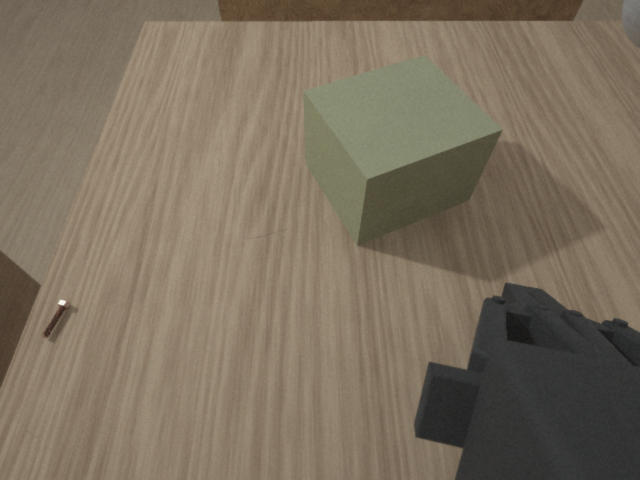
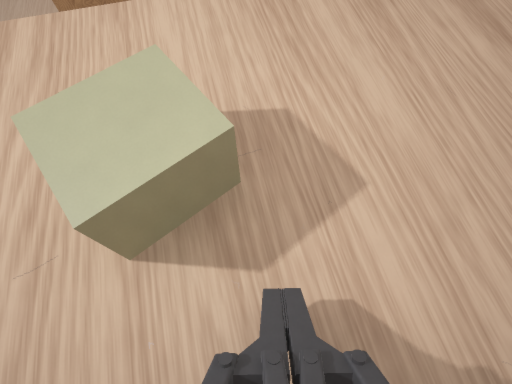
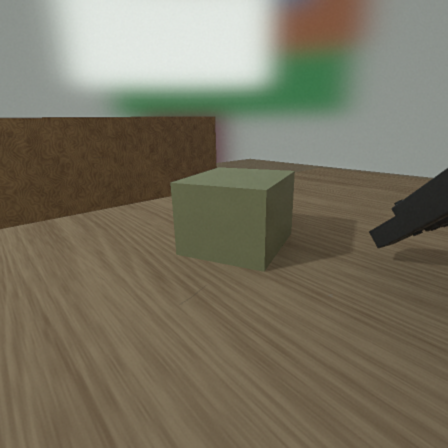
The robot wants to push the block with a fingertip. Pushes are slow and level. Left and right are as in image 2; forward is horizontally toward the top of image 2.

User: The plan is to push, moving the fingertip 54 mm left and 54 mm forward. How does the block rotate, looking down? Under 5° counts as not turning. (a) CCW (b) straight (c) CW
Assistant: b
